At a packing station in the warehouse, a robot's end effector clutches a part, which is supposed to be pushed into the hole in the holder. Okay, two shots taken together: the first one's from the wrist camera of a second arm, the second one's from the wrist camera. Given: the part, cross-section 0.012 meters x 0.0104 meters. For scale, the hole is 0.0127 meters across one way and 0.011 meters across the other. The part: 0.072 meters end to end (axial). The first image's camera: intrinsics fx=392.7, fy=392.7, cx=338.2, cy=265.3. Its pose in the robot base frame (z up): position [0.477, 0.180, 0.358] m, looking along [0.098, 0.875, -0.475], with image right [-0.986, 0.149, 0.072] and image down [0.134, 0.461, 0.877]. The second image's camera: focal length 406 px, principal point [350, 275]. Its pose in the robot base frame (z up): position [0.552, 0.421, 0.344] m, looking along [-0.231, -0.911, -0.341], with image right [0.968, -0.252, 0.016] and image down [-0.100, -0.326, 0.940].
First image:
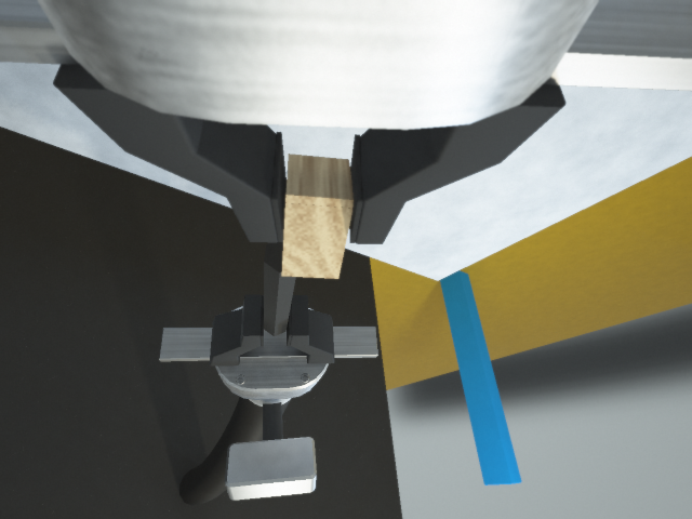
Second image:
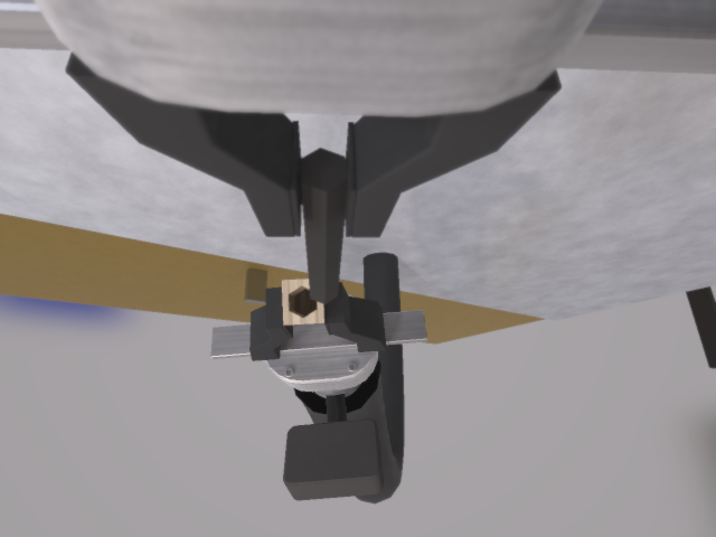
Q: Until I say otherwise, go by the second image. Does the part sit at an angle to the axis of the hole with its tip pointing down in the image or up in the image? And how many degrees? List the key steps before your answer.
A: Tip at [323, 290]
50 mm back along its center line: [323, 222]
If it were straight, that would be at [322, 280]
The difference has a component of 59.4 px up in the image
At about 3.74 px/mm, that's 59.4 / 3.74 = 15.9 mm
Its tail end leans asin(15.9 / 50) = 19° that way, so its tip points down in the image
So: 19° down
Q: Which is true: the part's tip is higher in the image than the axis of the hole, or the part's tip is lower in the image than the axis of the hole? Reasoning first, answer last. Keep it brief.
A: Tip at [323, 290], hole at [302, 301]
Gap along the axis ≈ 4.5 mm
Pushed straight in, it lands at [323, 290]
Its miss has a component of 10.9 px up in the image
Scale that way ≈ 2.55 px/mm
Offset = 10.9 / 2.55 = 4.3 mm
So: higher
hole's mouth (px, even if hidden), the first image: [310, 255]
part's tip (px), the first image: [282, 255]
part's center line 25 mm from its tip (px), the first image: [279, 286]
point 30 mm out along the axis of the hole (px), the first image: [302, 316]
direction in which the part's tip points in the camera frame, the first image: [0.17, -0.42, -0.89]
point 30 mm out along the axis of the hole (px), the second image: [297, 299]
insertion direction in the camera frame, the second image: [-0.06, 0.09, 0.99]
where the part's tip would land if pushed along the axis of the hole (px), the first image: [282, 244]
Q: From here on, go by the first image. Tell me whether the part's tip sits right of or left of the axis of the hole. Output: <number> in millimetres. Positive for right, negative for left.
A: -8.3
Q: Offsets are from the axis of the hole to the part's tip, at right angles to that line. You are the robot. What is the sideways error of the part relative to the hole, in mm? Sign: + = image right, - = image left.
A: -8.3 mm
